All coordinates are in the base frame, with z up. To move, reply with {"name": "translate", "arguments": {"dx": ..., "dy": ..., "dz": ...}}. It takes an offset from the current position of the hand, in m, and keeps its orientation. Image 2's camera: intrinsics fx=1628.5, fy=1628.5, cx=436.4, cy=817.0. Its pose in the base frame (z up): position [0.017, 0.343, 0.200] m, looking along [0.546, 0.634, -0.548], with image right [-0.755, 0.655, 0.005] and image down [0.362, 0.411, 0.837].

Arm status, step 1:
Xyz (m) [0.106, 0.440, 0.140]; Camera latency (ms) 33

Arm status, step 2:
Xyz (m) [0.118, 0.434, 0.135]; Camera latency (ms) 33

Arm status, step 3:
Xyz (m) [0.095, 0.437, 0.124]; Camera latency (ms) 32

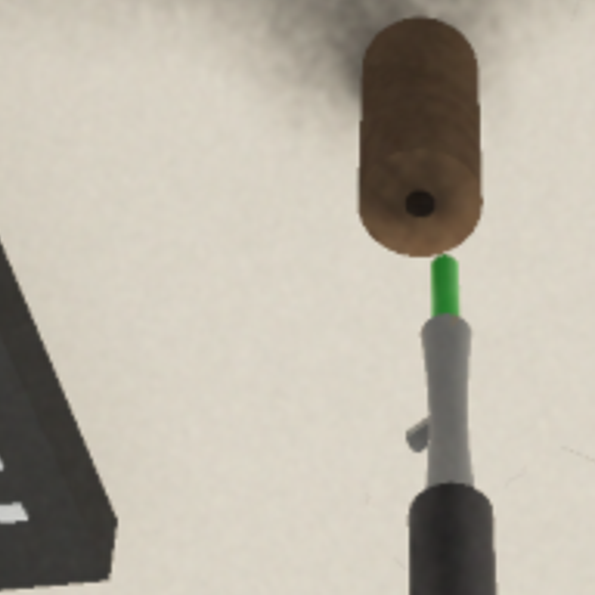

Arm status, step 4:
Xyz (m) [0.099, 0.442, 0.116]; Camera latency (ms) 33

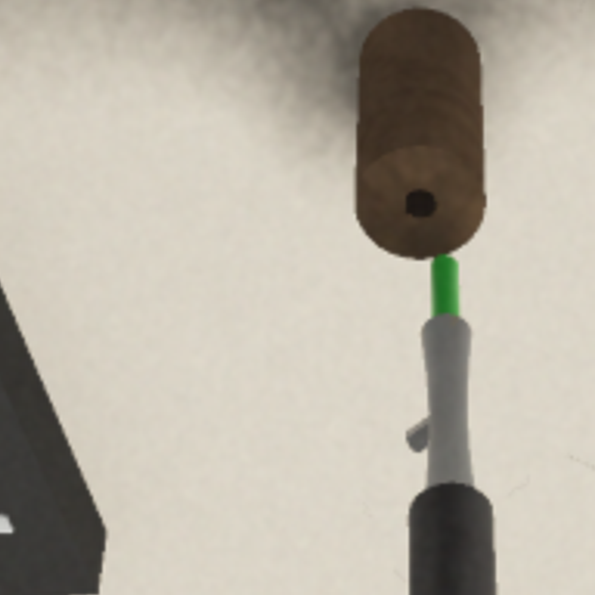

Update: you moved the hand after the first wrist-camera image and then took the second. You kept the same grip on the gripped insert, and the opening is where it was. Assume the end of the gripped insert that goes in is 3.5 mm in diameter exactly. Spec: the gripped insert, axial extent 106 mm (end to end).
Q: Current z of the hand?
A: 0.116 m
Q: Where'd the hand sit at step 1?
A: [0.106, 0.440, 0.140]
